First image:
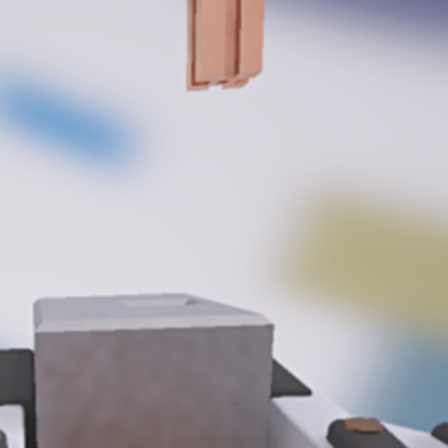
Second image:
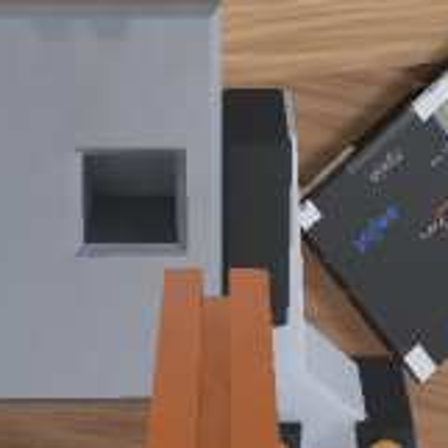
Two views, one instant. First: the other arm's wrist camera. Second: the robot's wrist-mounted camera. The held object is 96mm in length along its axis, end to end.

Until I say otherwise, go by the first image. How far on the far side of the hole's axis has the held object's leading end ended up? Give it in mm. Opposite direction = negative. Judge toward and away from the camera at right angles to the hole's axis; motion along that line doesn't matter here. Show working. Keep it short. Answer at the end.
The first image: tip at (222, 82), hole at (160, 302)
The second image: tip at (216, 316), hole at (129, 202)
Let g be the gap along the axis, d the offset away from the first image's camera, and s the offset to the right in the first image
s ≈ 9.5 mm
In the first image it looks 37.2 mm out along the axis: 1.0 g + 0.08 d = 37.2
In the second image it looks 10.3 mm out along the axis: 0.32 g - 0.94 d + 0.11 s = 10.3
Solving: g = 37.0 mm, d = 2.7 mm
=> 2.7
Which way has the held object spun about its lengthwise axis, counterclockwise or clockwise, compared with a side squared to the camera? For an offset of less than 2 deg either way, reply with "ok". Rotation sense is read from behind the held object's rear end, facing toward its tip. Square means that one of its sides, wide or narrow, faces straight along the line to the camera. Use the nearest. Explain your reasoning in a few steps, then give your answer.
Across its tip, its midline runs from (193, 84) to (251, 80)
Square to the camera, that would run from (192, 86) to (253, 78)
So it's rolled about 16° counterclockwise
=> Counterclockwise
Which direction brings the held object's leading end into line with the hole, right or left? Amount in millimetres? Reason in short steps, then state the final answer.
Tip at (222, 82), hole at (160, 302)
Gap along the axis ≈ 37.1 mm
Pushed straight in, it lands at (213, 300)
Its miss has a component of 52.4 px right
Scale that way ≈ 5.54 px/mm
Offset = 52.4 / 5.54 = 9.5 mm
=> 9.5 mm left
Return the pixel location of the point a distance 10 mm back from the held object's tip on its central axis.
(223, 17)
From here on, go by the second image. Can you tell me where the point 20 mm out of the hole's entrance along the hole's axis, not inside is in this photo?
(122, 260)
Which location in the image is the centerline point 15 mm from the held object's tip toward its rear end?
(215, 377)
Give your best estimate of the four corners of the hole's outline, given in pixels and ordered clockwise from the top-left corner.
(80, 157), (176, 156), (177, 247), (82, 247)
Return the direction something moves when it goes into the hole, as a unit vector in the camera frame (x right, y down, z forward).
[-0.01, -0.24, 0.97]
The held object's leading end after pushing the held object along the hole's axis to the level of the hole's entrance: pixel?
(211, 198)
